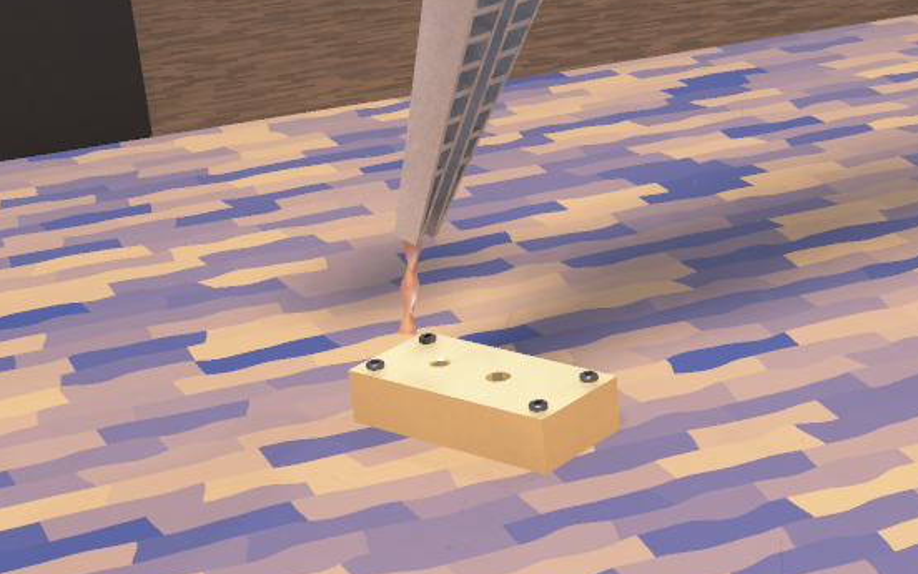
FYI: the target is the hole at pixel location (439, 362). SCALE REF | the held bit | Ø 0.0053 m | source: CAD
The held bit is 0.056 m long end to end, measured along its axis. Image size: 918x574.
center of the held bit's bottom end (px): (407, 334)
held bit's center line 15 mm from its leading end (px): (410, 282)
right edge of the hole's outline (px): (449, 361)
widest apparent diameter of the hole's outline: 19 px
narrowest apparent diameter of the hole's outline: 7 px
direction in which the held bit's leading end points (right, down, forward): [-0.09, 0.97, 0.24]
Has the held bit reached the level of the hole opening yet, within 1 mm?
no
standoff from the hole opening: 7.9 mm
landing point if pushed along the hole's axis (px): (409, 359)
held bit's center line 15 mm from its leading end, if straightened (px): (401, 284)
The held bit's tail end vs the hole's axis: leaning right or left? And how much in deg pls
9.3° right
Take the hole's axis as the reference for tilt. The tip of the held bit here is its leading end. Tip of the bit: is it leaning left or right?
Left.
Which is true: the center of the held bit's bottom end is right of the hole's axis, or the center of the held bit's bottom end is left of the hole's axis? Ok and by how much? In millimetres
8.4 mm left
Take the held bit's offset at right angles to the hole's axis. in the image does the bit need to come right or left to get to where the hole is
right
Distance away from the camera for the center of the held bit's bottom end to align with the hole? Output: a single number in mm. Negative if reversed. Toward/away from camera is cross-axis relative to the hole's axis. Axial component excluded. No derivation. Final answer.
-4.5
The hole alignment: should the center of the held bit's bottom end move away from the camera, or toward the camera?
toward
